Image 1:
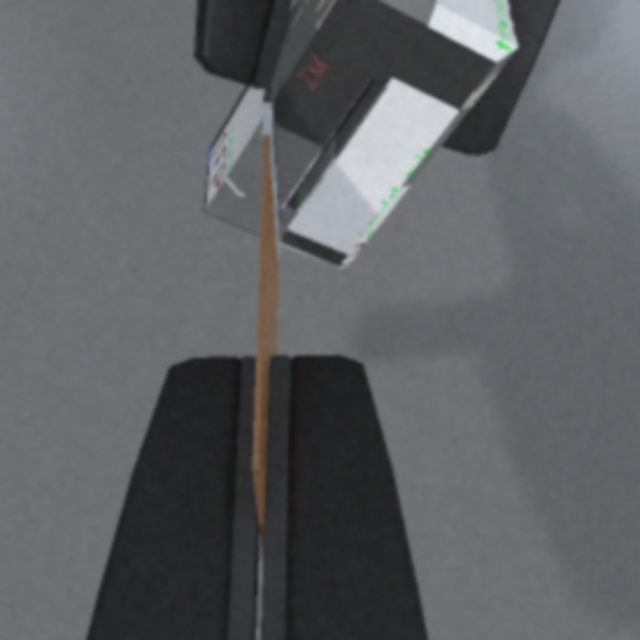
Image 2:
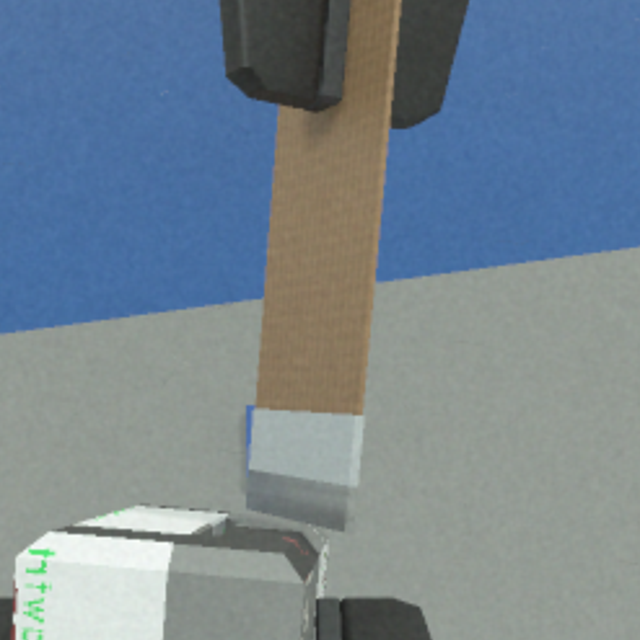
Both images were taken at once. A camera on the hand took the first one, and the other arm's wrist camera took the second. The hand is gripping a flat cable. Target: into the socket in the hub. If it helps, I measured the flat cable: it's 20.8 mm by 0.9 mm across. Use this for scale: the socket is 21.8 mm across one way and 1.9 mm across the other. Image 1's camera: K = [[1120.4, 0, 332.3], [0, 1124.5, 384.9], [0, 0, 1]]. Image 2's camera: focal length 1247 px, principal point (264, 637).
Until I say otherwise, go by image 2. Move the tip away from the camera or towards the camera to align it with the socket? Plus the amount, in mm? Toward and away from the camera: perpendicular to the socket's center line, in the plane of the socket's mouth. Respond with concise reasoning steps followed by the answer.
Image 2: tip at (295, 520), socket at (221, 524)
Image 1: tip at (272, 154), socket at (331, 150)
Let g be the gap along the axis, d the offset away from image 2's camera, and s the offset to the right in image 2
s ≈ 6.7 mm
In image 2 it looks 1.0 mm out along the axis: 1.0 g + 0.08 d = 1.0
In image 1 it looks 0.3 mm out along the axis: 0.61 g + 0.72 d - 0.34 s = 0.3
Solving: g = 0.8 mm, d = 2.9 mm
Answer: 2.9 mm towards
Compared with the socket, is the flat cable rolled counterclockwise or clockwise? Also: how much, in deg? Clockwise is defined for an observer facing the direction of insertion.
30° counterclockwise
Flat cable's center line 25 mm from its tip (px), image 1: (269, 296)
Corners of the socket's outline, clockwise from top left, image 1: (370, 81), (384, 87), (297, 212), (284, 207)
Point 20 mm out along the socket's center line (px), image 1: (335, 260)
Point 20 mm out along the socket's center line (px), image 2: (238, 299)
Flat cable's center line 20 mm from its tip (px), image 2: (314, 300)
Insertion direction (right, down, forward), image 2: [-0.08, 0.98, 0.17]
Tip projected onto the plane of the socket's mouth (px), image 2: (294, 527)
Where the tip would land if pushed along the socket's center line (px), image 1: (272, 150)
